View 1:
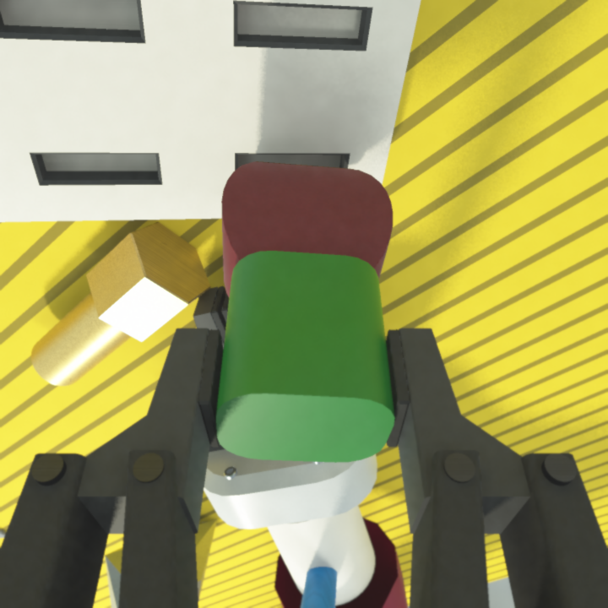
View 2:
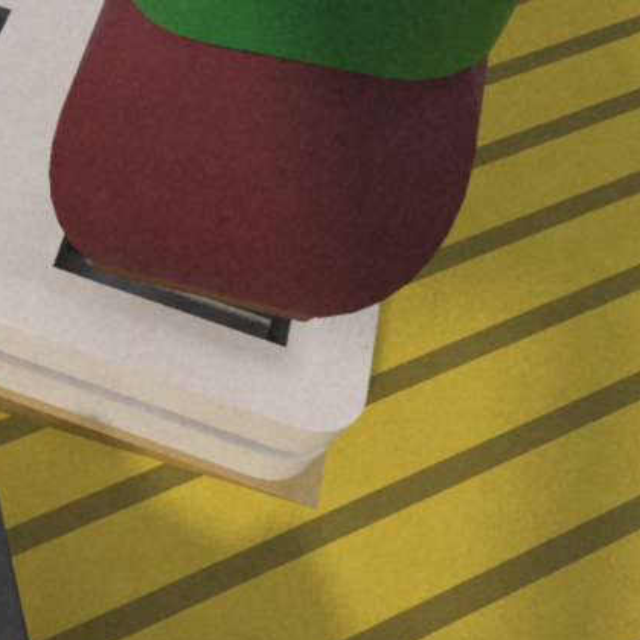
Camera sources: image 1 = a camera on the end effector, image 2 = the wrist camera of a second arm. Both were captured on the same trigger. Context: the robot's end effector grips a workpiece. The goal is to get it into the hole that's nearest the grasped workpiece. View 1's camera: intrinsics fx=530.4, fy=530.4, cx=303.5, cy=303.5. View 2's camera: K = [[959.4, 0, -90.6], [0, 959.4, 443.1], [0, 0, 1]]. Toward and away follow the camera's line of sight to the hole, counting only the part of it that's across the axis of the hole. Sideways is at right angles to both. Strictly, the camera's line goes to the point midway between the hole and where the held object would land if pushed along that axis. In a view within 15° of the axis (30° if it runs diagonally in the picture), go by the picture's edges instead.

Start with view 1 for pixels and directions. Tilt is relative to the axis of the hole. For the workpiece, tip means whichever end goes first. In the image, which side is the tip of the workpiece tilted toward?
Right
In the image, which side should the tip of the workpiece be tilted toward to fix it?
Left
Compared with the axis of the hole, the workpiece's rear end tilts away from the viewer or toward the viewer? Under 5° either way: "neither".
neither
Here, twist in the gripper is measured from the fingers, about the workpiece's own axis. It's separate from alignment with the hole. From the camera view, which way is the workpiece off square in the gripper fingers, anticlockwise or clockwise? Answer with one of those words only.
clockwise
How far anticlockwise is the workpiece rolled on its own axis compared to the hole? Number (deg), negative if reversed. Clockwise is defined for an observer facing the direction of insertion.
-0.2
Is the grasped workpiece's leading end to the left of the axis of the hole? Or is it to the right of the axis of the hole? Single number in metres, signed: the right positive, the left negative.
+0.0028
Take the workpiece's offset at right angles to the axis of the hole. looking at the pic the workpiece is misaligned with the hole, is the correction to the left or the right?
to the left
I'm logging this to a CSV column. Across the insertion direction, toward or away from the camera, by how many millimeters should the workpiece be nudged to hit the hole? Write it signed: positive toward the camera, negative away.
1.2
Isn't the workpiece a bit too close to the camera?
No
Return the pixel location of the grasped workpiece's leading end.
(304, 174)
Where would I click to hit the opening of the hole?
(292, 168)
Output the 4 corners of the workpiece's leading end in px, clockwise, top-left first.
(255, 161), (353, 168), (350, 186), (255, 179)
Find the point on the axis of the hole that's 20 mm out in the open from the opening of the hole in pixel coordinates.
(302, 209)
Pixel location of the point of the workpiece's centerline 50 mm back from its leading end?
(304, 306)
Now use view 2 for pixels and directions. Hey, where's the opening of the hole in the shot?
(175, 279)
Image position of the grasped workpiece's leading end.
(203, 278)
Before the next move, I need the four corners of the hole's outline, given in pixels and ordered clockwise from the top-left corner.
(76, 222), (288, 295), (279, 339), (61, 263)
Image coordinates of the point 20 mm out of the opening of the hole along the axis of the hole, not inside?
(234, 173)
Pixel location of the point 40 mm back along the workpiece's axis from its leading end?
(294, 22)
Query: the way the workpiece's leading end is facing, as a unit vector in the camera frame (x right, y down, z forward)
[0.05, 0.46, 0.89]
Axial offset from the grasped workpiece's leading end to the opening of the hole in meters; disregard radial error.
0.0022 m
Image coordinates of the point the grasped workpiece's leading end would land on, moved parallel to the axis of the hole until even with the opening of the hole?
(196, 288)
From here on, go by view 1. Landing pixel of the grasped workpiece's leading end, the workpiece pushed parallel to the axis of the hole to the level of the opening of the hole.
(302, 169)
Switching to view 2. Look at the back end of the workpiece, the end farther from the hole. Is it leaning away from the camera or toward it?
Toward it
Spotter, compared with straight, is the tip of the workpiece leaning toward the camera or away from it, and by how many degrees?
Away from the camera, 5.3°
